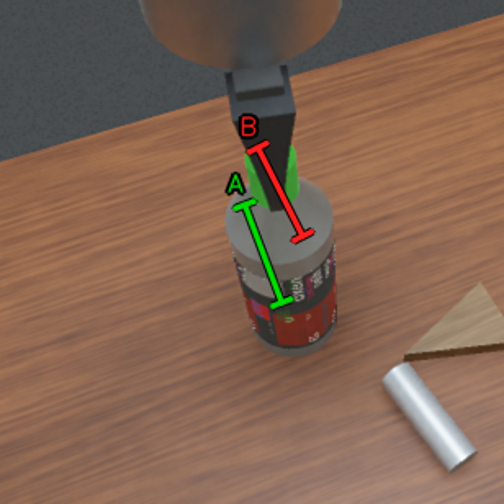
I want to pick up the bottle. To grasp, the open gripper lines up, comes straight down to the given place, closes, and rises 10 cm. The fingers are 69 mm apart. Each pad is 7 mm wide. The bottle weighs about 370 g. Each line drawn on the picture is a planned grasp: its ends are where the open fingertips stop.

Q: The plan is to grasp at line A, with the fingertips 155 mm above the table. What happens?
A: A finger hits the bottle on the way in.
